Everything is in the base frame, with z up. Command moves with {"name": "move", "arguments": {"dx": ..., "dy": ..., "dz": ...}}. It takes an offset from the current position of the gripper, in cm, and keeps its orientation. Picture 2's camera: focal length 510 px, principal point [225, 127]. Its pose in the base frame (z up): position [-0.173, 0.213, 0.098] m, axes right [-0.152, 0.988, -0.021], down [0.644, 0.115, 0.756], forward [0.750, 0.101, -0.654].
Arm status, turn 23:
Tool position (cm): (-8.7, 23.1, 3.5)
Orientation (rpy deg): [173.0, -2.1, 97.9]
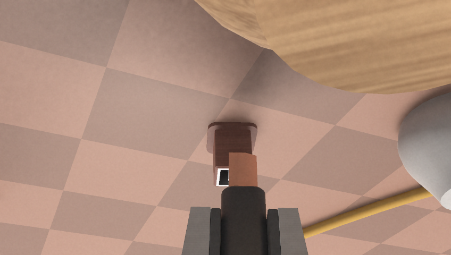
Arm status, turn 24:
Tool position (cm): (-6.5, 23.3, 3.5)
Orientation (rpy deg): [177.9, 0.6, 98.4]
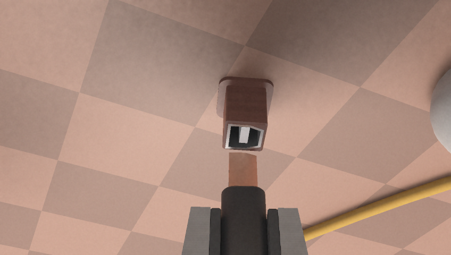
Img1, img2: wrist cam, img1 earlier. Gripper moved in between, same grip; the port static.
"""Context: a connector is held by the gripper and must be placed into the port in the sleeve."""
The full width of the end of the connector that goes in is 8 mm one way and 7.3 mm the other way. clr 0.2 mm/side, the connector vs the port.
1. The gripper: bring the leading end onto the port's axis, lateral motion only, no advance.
{"name": "move", "arguments": {"dx": -0.9, "dy": -0.1, "dz": 0.0}}

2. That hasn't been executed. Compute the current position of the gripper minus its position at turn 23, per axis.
(2.2, 0.2, 0.0)

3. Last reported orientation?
[177.9, 0.6, 98.4]
